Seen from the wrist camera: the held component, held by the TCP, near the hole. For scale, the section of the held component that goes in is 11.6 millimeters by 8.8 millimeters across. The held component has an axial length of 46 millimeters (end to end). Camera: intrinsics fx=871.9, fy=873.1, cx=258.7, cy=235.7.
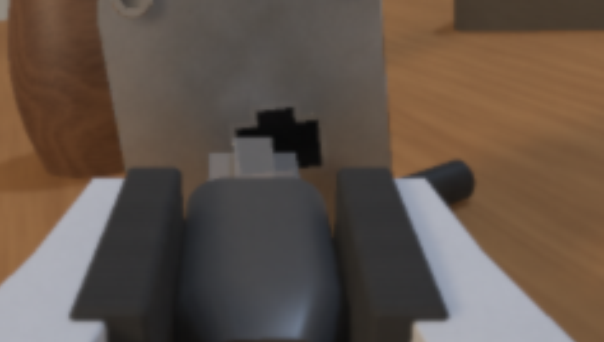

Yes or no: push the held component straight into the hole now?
No. Tilt the held component's tail end 5 degrees toward the viewer, pivoting on its tip. Twist it 7 degrees anticlockwise, as seen from its tail end. Shift the held component 3.8 mm to the right and 1.6 mm toward the viewer. Then guide it straight in.
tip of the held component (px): [252, 175]
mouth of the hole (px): [279, 147]
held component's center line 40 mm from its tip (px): [262, 335]
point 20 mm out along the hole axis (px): [282, 193]
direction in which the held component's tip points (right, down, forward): [-0.03, -0.45, 0.89]
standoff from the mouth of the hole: 7.6 mm
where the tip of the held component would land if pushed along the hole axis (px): [252, 158]
